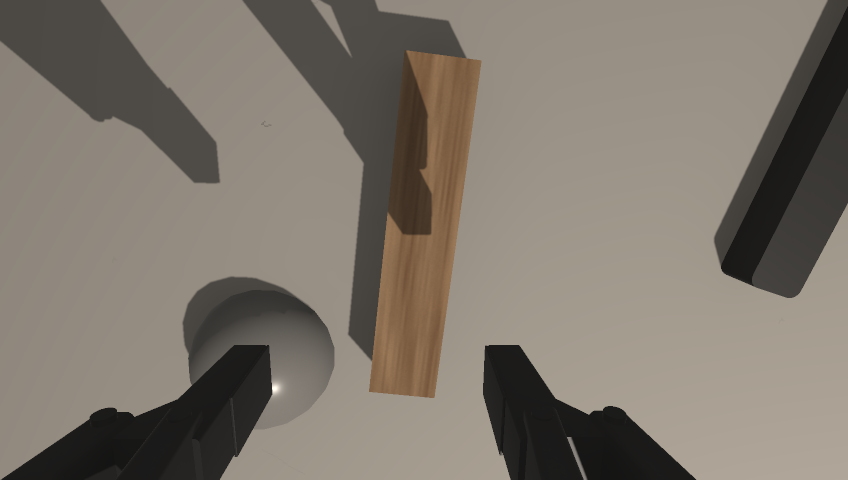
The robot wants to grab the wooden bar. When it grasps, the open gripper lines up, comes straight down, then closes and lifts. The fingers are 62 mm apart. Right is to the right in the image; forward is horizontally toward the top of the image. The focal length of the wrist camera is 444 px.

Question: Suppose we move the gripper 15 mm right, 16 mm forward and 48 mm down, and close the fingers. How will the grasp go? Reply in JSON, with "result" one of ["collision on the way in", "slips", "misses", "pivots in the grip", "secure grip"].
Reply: {"result": "misses"}

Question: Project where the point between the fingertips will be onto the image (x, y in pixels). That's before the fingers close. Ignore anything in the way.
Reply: (425, 270)
